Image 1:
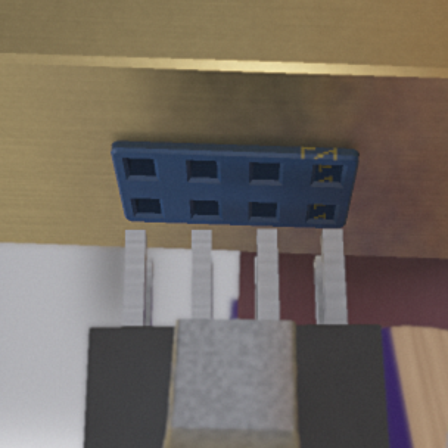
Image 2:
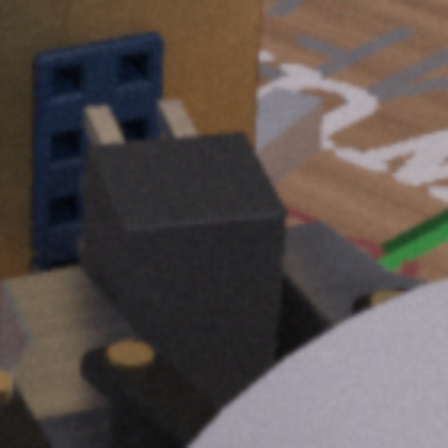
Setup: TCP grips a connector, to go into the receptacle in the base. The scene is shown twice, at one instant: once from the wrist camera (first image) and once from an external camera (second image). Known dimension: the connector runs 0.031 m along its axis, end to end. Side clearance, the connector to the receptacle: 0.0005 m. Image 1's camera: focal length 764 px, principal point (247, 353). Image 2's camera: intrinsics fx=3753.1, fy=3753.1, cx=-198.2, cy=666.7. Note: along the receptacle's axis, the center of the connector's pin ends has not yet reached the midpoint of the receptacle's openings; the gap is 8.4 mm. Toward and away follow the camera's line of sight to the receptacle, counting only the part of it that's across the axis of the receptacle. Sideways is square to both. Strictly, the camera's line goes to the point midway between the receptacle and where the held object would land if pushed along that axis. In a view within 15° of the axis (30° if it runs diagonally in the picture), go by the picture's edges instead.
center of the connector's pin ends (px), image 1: (234, 247)
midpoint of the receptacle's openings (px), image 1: (234, 192)
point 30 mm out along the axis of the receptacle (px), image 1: (224, 401)
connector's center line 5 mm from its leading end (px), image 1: (234, 283)
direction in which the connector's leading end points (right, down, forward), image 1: [-0.01, -0.96, 0.29]
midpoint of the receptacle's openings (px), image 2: (99, 174)
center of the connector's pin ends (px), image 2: (126, 209)
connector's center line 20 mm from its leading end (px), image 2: (171, 304)
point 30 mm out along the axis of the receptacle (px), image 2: (212, 295)
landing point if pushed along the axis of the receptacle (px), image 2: (96, 177)
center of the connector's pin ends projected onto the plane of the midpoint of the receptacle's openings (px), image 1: (236, 194)
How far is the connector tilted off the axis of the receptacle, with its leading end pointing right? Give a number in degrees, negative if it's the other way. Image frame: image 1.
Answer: -3
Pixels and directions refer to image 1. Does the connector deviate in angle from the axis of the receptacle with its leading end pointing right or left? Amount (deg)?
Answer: 3° left
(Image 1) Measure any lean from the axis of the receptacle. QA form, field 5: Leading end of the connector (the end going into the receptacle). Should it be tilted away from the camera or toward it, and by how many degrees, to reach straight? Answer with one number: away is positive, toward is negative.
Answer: 10°
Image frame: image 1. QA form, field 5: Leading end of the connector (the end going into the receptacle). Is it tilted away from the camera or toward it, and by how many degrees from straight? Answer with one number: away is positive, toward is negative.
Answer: -10°
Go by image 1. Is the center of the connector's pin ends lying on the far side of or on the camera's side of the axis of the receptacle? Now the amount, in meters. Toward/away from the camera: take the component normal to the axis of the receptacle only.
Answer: 0.0004 m to the far side
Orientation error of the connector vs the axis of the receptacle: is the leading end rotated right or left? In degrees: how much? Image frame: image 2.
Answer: 10° right
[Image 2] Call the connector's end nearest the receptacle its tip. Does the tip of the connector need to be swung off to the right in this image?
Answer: No.
